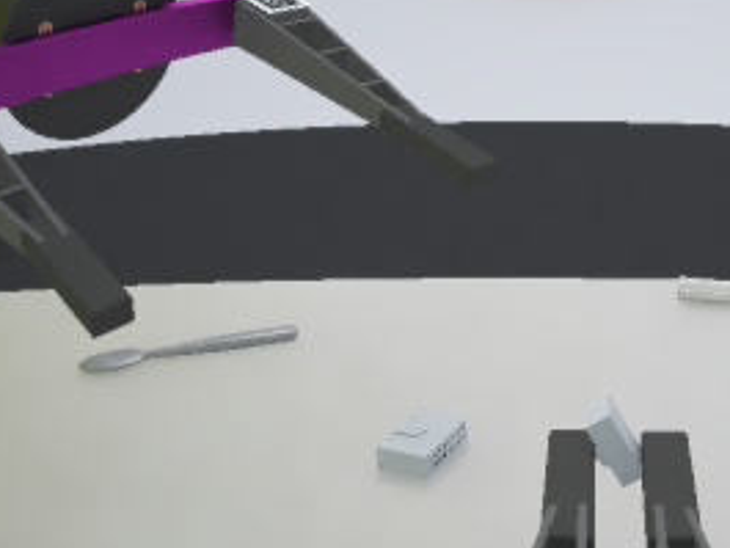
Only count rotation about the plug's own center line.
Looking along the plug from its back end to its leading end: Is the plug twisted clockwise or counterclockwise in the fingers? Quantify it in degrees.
counterclockwise, 31.2 deg

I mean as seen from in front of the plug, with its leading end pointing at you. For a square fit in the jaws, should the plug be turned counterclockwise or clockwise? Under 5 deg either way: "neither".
counterclockwise
